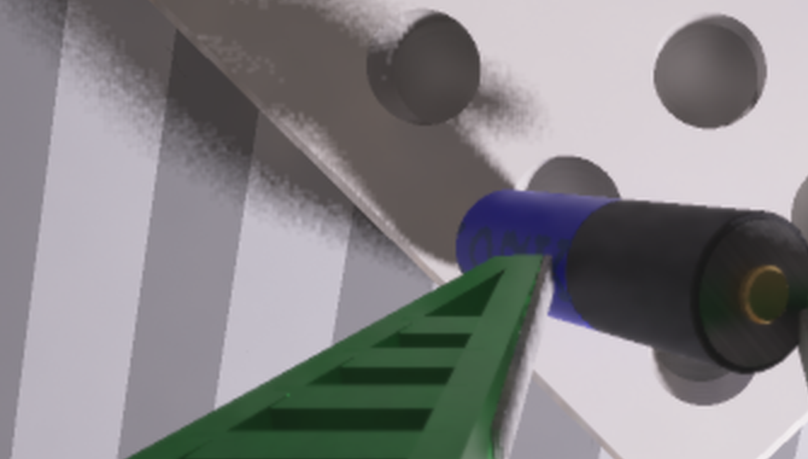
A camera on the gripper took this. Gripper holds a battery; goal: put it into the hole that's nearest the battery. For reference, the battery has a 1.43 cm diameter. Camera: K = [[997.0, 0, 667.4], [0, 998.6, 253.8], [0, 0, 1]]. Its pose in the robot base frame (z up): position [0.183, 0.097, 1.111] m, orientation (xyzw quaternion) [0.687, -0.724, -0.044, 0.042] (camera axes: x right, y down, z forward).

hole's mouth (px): [566, 212]
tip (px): [507, 245]
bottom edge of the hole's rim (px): [567, 267]
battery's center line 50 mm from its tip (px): [759, 293]
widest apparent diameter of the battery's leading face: 112 px
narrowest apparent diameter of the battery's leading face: 101 px
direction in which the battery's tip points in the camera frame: [-0.57, -0.09, 0.82]
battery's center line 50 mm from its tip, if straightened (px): [404, 318]
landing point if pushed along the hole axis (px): [514, 240]
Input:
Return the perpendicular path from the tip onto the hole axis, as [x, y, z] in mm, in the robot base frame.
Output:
[3.4, -7.2, 0.0]
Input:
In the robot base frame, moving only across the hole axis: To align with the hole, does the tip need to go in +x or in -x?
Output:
+x
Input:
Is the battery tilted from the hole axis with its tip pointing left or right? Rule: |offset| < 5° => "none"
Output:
left
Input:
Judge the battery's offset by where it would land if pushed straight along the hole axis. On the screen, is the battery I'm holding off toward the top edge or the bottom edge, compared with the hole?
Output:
bottom
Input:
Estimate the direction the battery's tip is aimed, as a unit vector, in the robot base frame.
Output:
[0.02, 0.57, -0.82]
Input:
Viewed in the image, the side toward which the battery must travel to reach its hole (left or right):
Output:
Right
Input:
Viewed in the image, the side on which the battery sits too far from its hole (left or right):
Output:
Left
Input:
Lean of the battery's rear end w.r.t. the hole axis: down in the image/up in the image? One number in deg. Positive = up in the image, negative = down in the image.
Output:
1
